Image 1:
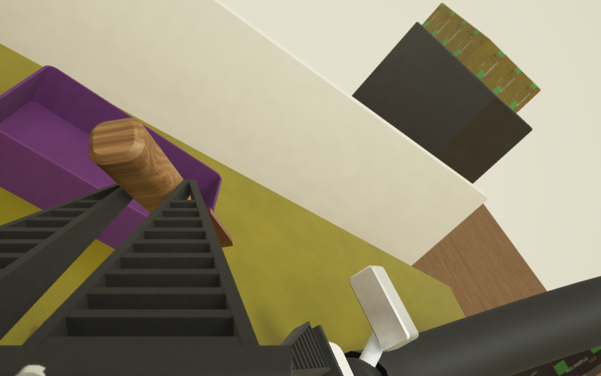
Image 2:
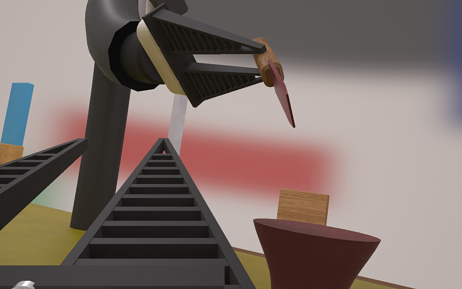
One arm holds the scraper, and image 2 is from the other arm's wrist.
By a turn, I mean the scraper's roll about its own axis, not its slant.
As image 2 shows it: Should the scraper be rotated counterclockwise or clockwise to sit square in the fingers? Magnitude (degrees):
counterclockwise, 8°

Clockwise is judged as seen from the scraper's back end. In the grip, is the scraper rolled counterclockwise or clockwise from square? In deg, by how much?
counterclockwise, 8°

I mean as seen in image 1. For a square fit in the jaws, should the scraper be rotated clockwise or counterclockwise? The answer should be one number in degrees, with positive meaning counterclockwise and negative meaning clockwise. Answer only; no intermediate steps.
-8

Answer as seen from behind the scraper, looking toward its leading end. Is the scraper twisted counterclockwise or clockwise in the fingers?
counterclockwise
